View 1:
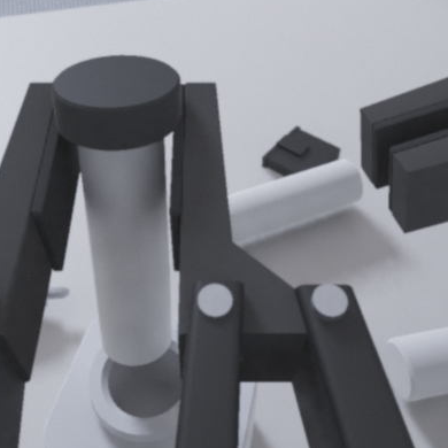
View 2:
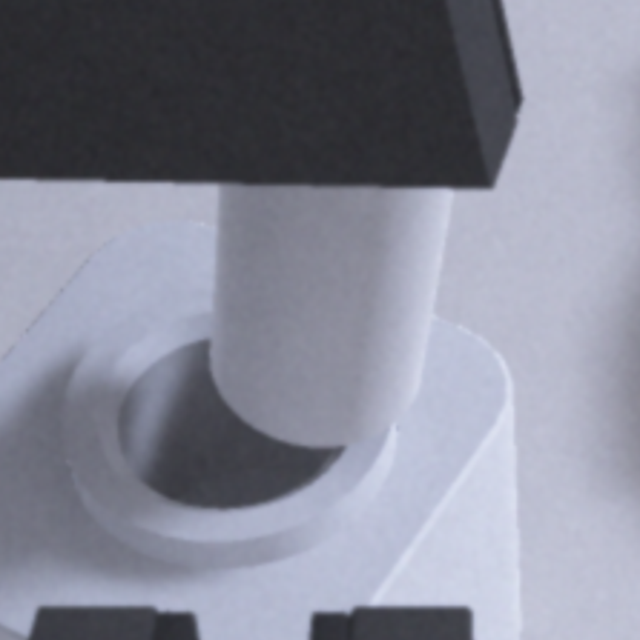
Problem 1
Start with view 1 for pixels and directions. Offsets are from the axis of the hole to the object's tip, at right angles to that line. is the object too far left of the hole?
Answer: yes
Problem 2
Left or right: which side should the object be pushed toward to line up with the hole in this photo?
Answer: right
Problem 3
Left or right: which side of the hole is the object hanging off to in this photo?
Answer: left
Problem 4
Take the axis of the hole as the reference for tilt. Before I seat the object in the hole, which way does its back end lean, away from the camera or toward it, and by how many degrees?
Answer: Away from the camera, by 10 degrees.
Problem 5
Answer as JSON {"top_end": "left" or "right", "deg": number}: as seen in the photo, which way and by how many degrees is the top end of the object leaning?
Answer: {"top_end": "right", "deg": 2}
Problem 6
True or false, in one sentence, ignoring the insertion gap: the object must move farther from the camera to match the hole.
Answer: False, it must not move farther from the camera.
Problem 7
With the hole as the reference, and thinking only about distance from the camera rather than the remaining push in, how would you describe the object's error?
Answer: Further from the camera than the target
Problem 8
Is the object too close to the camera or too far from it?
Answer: Too far
